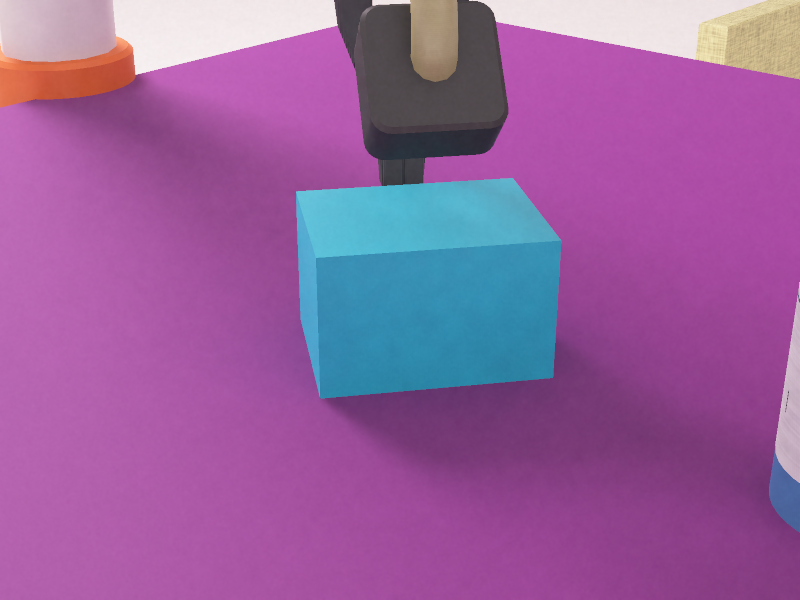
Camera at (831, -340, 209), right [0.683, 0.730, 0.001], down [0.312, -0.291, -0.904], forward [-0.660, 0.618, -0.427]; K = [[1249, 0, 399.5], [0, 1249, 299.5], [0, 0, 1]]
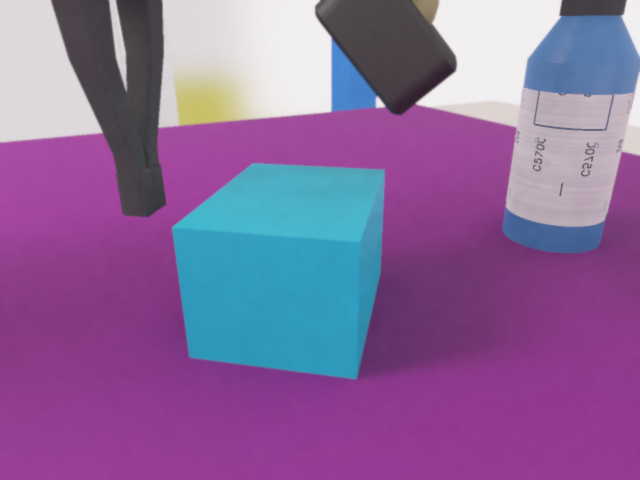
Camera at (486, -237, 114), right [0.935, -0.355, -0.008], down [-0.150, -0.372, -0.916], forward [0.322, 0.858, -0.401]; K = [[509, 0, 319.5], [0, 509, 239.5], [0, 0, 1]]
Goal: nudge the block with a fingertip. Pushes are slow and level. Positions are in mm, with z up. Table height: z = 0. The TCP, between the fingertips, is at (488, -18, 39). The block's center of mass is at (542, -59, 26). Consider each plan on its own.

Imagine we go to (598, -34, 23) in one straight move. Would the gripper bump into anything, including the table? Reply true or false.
true

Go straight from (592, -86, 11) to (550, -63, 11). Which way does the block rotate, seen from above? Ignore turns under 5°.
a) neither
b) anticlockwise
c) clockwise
a

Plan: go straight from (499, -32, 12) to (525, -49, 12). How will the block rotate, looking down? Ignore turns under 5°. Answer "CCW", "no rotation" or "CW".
no rotation

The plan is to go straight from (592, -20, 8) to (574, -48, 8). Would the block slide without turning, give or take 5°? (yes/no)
no

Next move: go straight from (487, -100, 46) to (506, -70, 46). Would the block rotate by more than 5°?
Yes

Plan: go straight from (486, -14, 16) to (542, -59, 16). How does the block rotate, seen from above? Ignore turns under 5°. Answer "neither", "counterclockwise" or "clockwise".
neither
